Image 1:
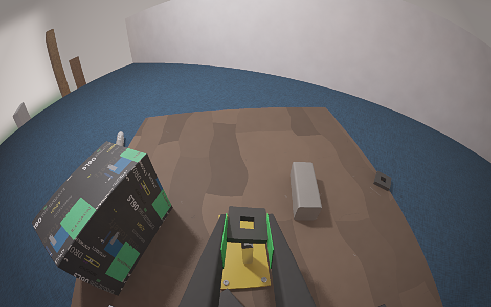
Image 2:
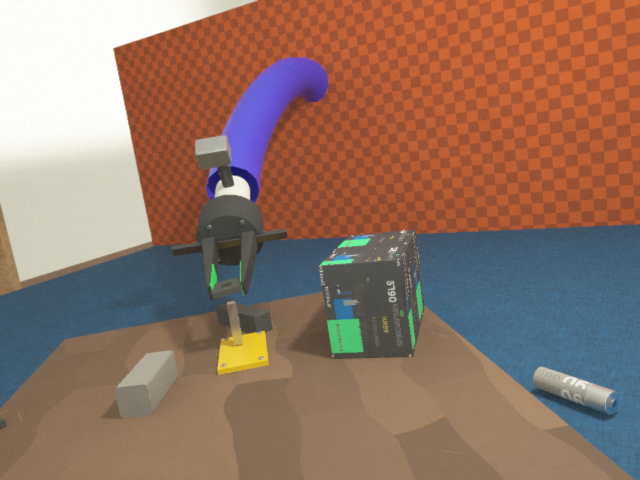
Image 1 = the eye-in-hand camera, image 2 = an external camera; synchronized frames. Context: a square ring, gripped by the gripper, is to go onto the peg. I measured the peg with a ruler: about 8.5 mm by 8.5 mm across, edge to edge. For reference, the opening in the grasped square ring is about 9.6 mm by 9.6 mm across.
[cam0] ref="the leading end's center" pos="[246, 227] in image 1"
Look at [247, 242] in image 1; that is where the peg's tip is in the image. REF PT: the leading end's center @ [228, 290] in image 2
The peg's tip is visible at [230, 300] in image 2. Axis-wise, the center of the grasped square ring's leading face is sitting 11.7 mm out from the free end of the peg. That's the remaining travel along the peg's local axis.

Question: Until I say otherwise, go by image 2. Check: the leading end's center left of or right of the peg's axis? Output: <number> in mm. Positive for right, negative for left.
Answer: -0.7
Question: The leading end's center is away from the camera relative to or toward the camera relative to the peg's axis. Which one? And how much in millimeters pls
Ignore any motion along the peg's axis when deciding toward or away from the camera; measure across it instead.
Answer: Toward, 6.4 mm
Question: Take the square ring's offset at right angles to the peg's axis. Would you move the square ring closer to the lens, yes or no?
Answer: No
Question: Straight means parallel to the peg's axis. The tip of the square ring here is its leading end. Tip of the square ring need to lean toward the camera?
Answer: Yes
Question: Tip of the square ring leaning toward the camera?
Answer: No
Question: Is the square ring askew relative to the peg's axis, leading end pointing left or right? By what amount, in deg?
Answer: Right, 8°
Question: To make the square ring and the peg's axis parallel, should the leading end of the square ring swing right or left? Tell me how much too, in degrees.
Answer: Left, 8°
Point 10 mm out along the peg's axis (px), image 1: [246, 236]
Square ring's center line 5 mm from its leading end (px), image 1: [247, 222]
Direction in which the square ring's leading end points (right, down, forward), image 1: [-0.11, 0.82, 0.57]
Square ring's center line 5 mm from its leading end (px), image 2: [226, 285]
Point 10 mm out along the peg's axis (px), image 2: [229, 290]
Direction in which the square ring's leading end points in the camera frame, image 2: [0.26, 0.93, 0.27]
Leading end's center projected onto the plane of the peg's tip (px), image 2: [230, 302]
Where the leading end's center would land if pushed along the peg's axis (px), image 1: [246, 234]
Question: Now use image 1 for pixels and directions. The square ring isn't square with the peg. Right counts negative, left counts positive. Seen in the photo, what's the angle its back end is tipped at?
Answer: -7°
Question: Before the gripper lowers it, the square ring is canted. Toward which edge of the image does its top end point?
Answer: Right
